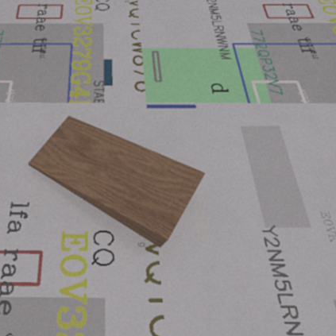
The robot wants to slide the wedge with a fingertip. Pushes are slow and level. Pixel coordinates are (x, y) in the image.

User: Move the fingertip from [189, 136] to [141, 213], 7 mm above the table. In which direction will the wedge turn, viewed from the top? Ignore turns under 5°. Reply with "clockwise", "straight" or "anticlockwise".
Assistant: clockwise
